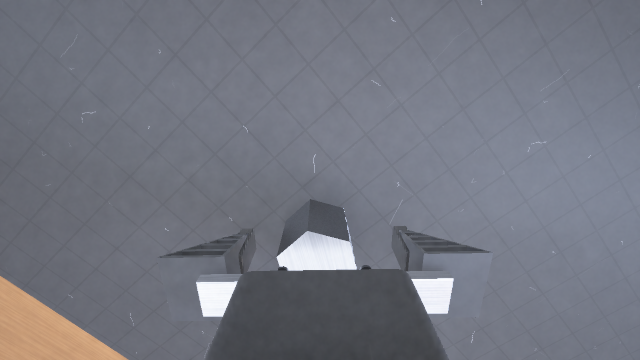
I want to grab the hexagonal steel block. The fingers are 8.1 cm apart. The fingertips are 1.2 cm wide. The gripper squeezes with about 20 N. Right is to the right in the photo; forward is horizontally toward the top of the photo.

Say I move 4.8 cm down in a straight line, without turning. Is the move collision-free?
No
